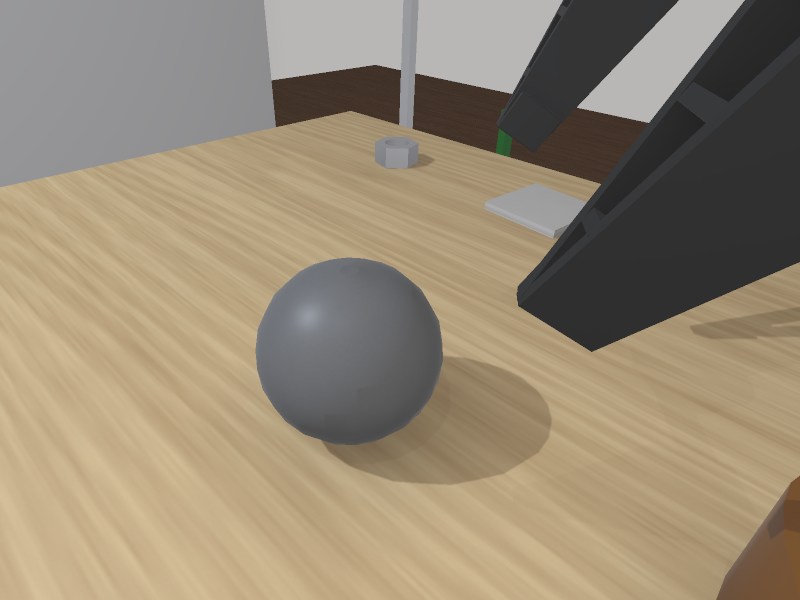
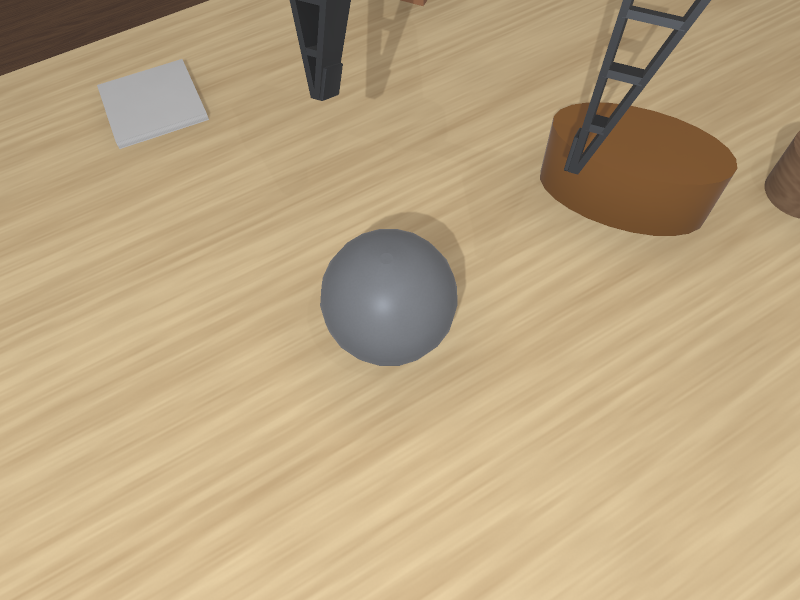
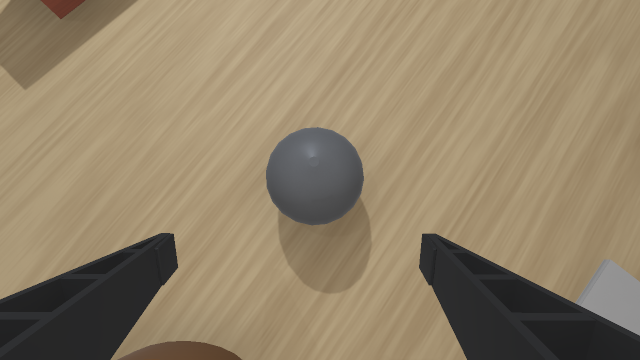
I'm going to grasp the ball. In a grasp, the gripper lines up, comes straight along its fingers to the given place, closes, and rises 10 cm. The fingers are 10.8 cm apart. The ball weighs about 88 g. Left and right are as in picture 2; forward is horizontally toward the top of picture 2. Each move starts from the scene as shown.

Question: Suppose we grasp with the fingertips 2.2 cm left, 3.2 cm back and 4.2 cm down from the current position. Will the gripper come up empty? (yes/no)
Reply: yes

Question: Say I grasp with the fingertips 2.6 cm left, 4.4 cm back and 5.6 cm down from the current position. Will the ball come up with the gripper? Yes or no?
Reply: Yes

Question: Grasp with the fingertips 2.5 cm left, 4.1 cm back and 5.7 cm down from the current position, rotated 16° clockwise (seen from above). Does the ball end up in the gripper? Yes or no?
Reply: Yes

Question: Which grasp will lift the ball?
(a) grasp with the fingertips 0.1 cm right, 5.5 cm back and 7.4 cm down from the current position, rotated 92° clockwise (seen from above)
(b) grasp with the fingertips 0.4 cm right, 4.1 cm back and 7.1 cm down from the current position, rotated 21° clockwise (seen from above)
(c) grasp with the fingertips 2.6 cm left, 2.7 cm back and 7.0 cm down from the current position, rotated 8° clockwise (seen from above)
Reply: (c)

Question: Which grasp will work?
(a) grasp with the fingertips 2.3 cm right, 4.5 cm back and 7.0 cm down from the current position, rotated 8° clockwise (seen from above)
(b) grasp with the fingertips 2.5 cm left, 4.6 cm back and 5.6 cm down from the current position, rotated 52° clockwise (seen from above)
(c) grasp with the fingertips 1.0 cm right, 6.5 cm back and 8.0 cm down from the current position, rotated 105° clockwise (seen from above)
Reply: (b)

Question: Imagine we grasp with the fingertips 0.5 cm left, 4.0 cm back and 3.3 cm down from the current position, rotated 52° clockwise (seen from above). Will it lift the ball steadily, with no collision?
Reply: No.

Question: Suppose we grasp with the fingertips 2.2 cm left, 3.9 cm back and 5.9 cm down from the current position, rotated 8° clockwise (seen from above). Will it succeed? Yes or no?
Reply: Yes

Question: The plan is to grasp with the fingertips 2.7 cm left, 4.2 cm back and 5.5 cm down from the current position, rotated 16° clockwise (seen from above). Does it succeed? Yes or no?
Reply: Yes
